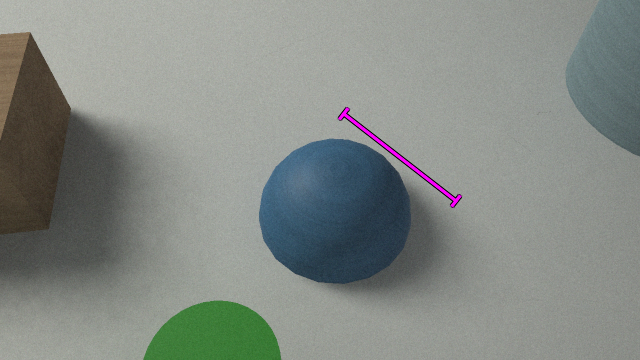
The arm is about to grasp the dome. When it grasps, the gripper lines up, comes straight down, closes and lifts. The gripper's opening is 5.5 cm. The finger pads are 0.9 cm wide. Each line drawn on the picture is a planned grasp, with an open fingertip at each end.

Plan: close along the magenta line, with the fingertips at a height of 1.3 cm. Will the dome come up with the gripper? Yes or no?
No
